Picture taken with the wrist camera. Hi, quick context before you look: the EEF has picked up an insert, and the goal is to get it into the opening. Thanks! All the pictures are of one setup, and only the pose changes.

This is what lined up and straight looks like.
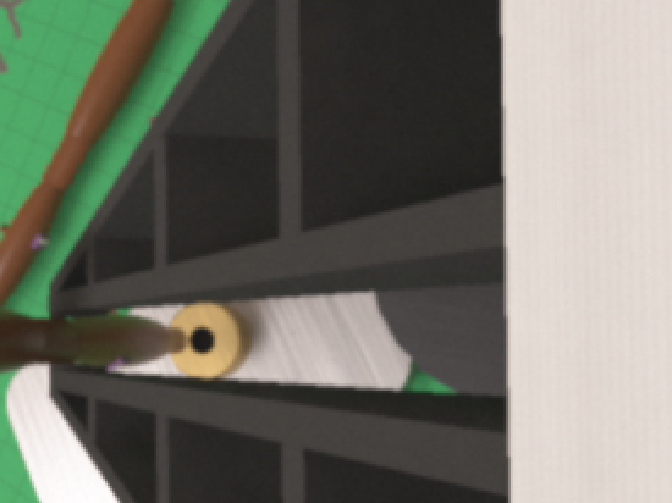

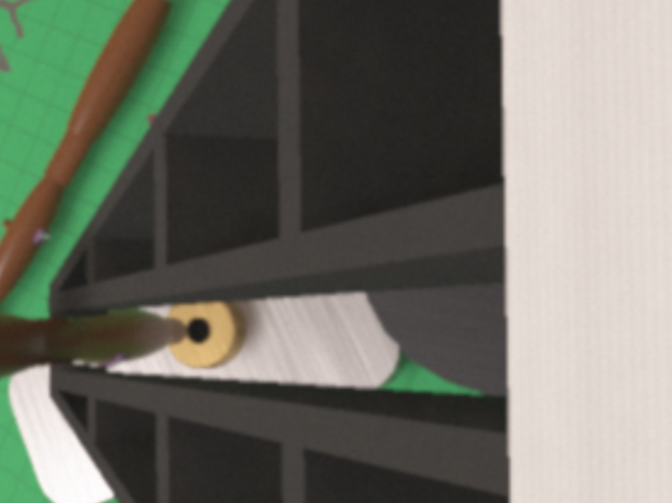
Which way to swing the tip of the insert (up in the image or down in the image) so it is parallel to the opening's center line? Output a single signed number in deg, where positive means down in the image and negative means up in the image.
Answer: 2
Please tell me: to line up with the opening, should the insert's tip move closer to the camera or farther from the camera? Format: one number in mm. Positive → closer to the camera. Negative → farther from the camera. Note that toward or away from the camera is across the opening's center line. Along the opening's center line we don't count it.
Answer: -3.2
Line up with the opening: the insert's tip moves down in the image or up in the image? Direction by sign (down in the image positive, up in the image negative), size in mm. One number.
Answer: -0.2
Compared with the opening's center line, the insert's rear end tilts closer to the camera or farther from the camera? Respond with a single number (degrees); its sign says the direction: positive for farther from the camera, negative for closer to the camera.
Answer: 0
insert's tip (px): (174, 331)

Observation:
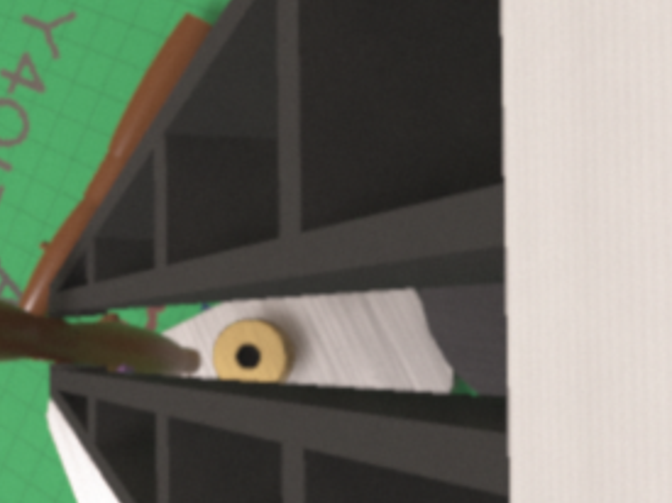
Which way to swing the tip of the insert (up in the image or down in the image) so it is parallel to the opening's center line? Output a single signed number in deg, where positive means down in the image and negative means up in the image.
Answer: -6
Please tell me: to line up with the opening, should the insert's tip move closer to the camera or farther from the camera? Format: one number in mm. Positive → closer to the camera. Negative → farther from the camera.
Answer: 2.2
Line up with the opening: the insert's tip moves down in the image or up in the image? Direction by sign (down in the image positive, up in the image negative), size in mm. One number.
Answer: -0.5
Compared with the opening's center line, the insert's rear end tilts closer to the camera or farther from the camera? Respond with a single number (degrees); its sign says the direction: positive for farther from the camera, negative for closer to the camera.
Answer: 6
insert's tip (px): (189, 361)

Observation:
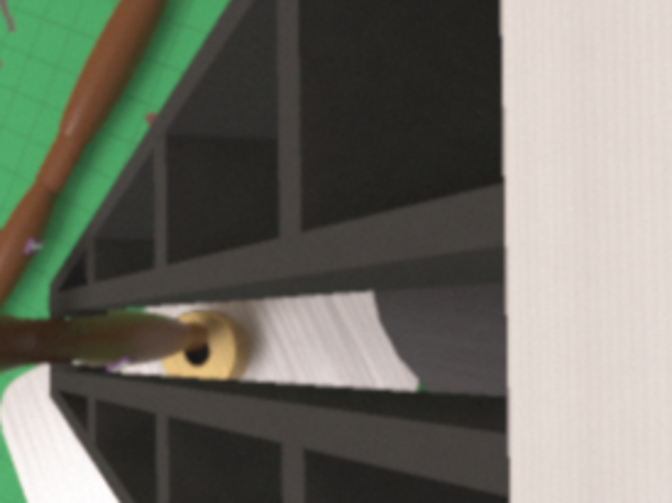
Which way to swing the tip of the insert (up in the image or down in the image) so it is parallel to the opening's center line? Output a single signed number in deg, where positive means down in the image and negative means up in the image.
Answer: 1
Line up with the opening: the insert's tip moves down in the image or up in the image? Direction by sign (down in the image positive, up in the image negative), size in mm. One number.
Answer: 3.0
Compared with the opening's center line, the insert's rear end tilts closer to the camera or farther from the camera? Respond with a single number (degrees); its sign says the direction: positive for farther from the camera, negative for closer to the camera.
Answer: 3
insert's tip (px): (195, 335)

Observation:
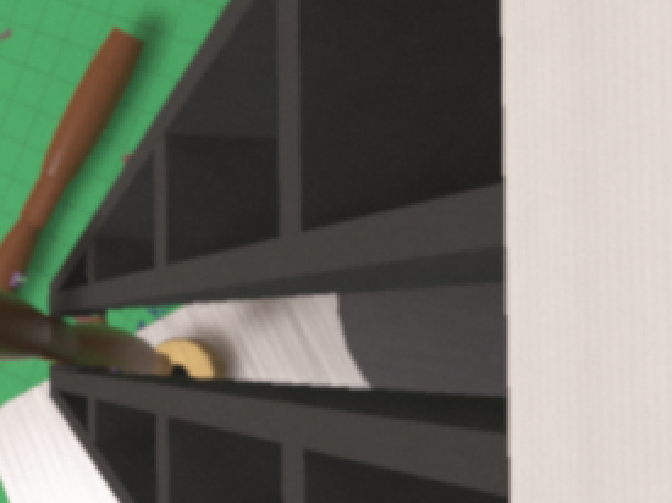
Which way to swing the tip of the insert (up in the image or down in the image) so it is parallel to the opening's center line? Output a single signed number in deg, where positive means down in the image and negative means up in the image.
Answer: -6
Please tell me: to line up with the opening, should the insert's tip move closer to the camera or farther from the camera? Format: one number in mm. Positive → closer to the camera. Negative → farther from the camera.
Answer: -2.2
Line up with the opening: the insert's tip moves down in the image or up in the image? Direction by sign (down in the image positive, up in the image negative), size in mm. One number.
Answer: 2.3
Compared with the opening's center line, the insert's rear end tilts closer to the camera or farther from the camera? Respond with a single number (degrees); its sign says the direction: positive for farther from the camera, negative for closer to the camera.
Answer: -5
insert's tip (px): (159, 366)

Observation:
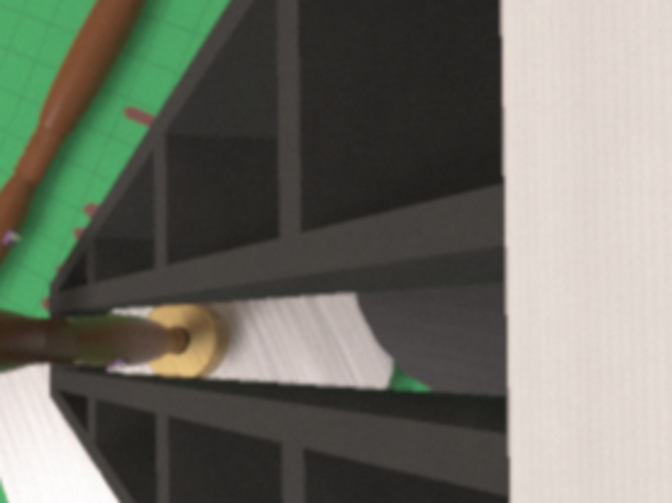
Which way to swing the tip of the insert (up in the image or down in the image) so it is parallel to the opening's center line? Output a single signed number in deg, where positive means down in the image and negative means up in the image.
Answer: 0
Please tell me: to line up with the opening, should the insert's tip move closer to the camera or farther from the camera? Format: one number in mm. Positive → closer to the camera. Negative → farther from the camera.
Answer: -0.1
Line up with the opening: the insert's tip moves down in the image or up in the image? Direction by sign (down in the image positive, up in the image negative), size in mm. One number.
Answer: 0.0
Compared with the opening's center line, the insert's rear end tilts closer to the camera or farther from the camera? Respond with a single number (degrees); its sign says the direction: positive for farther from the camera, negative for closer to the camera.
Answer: 0
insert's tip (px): (174, 340)

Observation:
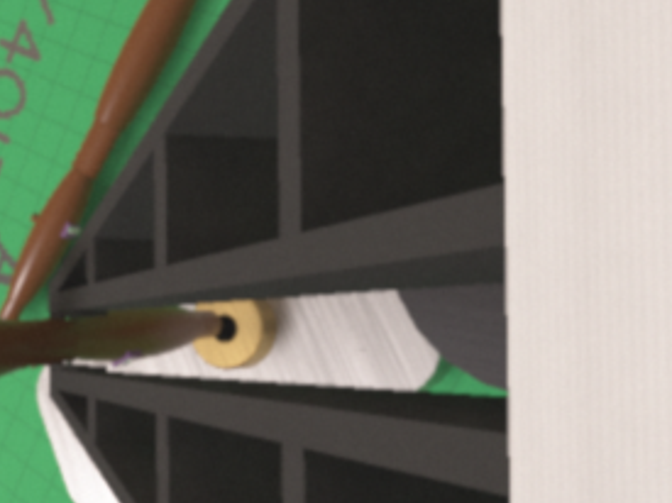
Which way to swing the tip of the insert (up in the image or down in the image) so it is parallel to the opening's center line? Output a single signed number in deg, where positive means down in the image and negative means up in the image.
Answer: 4
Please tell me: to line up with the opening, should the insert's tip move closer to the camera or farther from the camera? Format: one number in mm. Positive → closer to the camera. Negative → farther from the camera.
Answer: -2.2
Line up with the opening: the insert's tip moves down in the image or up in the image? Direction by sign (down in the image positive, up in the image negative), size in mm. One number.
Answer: 0.9
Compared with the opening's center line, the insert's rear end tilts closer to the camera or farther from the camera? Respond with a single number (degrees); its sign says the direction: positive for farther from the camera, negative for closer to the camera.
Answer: 4
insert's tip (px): (209, 323)

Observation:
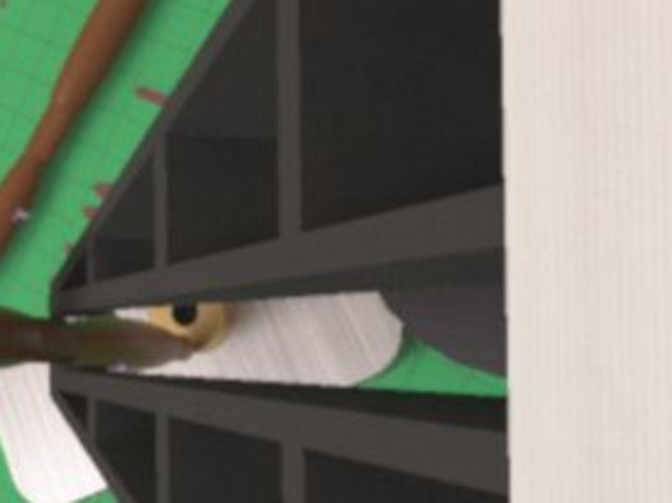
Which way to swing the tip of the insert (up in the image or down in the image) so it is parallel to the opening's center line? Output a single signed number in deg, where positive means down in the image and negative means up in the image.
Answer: 0
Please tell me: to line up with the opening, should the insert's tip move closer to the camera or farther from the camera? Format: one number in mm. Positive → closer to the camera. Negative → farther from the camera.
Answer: -1.1
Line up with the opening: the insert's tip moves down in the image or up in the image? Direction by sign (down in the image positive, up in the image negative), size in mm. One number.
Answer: -6.6
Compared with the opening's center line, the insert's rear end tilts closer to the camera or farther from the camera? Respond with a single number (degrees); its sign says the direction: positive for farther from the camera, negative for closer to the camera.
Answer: 2
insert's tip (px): (182, 348)
